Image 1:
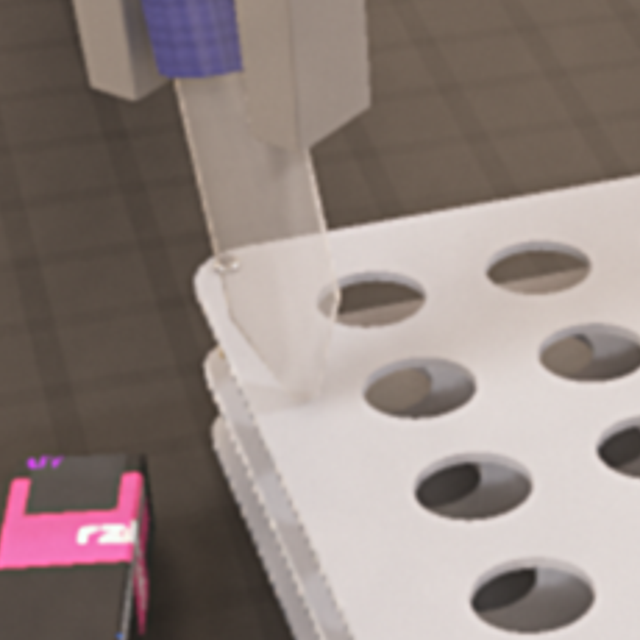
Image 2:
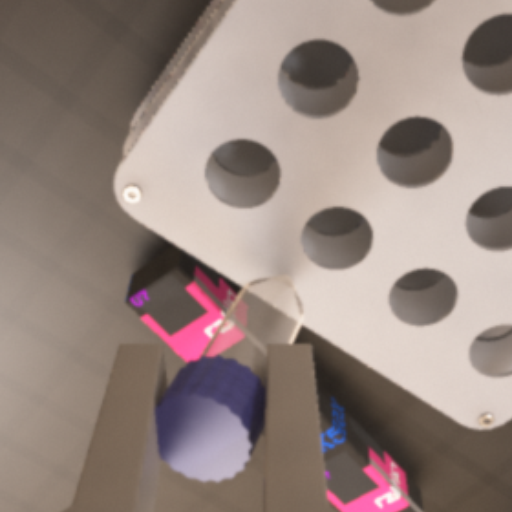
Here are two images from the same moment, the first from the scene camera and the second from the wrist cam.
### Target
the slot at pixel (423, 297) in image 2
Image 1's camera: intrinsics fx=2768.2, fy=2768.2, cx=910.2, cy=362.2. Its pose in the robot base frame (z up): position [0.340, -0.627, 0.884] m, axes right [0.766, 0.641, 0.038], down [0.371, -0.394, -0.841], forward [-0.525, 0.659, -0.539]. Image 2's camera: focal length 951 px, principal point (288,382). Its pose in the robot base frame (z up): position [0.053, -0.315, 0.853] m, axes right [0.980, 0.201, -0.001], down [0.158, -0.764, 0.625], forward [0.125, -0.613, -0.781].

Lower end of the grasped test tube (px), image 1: (305,396)
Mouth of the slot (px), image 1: (473,485)
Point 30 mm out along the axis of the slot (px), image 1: (462,293)
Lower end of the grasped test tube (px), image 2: (284,281)
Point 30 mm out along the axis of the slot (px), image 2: (439,378)
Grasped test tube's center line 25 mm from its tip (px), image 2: (255,335)
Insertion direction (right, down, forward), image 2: [0.00, -0.63, 0.78]
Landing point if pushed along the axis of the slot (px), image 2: (284,280)
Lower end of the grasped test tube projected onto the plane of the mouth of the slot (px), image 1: (305,400)

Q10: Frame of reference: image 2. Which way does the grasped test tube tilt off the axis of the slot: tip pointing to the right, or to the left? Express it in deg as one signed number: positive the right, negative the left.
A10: 13

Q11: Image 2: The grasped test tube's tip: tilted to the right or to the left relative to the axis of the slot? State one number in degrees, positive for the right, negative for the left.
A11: 13

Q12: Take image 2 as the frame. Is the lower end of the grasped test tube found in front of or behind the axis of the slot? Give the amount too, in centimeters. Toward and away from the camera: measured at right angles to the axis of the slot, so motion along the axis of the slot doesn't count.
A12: 0.86 cm in front

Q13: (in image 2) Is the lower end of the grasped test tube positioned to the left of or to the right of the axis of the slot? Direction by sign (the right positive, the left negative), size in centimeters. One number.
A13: -3.11

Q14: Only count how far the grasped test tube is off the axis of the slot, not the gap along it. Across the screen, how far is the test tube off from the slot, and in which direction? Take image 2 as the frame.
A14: 31.1 mm to the left

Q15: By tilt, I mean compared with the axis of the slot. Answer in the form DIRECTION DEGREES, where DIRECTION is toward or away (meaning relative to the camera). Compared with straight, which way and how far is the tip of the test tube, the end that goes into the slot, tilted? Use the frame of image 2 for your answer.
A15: away 7

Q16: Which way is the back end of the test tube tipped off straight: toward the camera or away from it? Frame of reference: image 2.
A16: The back end is tipped toward the camera.

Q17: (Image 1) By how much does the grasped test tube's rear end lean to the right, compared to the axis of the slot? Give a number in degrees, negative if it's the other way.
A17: -7
